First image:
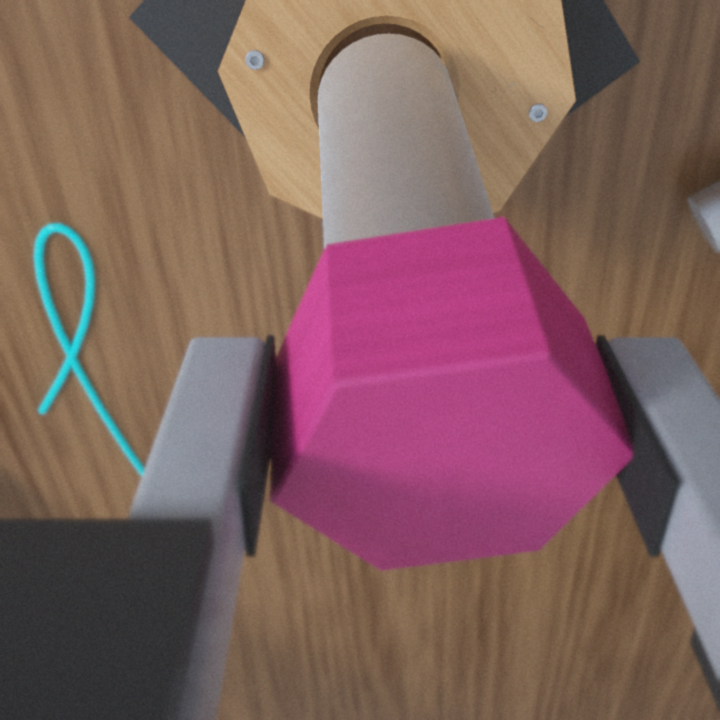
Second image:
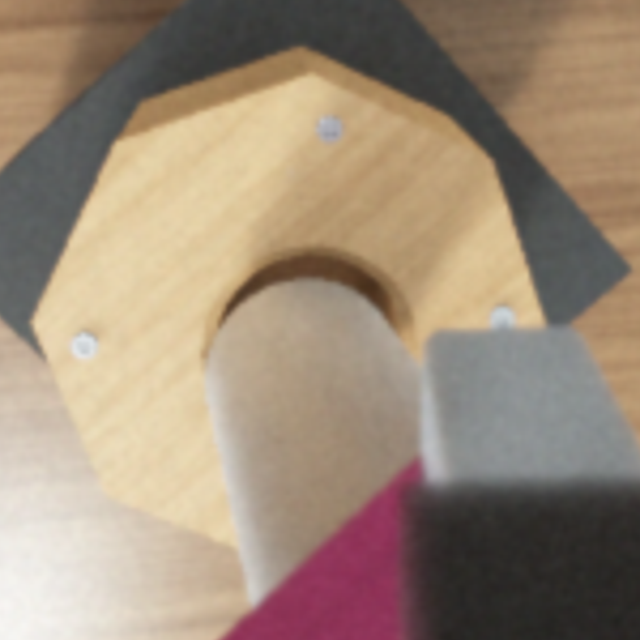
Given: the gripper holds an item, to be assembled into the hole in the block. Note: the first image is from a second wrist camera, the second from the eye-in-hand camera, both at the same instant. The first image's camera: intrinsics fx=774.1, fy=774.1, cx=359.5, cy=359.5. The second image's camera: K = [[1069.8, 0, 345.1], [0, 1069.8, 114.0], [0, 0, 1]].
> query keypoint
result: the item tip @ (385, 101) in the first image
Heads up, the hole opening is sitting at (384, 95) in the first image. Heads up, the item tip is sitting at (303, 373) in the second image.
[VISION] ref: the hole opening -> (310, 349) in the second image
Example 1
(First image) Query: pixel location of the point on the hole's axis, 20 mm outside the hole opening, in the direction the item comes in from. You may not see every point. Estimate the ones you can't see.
(389, 129)
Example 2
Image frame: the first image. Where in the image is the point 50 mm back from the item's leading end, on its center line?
(410, 243)
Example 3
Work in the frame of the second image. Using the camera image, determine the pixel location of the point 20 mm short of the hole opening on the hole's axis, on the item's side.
(317, 408)
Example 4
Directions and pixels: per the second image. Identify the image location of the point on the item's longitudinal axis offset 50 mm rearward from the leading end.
(388, 558)
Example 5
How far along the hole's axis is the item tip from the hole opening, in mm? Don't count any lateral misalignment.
8 mm
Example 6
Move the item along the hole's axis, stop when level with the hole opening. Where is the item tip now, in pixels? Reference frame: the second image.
(300, 352)
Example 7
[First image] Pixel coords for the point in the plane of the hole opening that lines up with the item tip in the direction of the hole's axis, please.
(383, 89)
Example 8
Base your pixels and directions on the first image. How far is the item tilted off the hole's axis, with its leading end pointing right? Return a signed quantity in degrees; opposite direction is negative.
-1
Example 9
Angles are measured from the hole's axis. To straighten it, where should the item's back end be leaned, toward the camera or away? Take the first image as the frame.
It should be leaned toward the camera.
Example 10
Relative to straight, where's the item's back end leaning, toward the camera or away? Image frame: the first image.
It's leaning away from the camera.
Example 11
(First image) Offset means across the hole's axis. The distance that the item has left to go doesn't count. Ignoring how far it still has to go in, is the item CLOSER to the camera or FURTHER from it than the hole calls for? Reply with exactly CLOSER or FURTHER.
CLOSER
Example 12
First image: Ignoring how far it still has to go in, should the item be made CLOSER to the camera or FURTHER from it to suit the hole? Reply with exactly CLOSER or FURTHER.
FURTHER
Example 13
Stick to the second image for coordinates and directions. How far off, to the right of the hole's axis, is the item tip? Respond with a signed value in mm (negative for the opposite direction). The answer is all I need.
-1
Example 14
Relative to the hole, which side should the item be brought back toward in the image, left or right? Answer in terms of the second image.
Right
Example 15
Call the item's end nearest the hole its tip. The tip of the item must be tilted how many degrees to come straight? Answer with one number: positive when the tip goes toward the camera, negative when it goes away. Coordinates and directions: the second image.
+2°
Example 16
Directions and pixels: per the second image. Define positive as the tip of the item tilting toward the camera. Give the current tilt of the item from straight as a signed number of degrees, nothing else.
-2
